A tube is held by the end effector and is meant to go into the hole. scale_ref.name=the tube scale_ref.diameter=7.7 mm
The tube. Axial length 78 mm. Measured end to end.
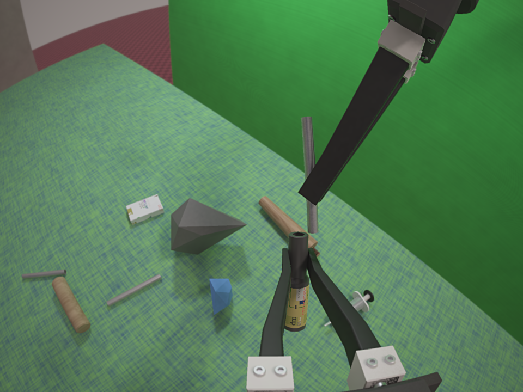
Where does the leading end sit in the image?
(313, 231)
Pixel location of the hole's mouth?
(298, 234)
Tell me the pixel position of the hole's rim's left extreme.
(292, 234)
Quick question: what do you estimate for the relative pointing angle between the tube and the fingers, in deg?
37
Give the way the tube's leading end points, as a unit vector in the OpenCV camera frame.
[0.07, 0.99, 0.15]
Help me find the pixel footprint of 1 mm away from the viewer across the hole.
0.4
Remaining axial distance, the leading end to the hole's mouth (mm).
2.8 mm
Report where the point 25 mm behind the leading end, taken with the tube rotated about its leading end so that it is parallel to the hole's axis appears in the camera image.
(314, 196)
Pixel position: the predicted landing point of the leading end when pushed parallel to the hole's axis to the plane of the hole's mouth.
(312, 235)
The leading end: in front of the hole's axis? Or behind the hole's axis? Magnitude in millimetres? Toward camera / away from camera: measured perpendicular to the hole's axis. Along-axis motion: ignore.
Unclear from this view: somewhere between 7.0 mm in front and 3.0 mm behind. I'd look again from closer, or from another side.
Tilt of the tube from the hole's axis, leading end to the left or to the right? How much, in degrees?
4° right
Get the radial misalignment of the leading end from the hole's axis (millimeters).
10.3
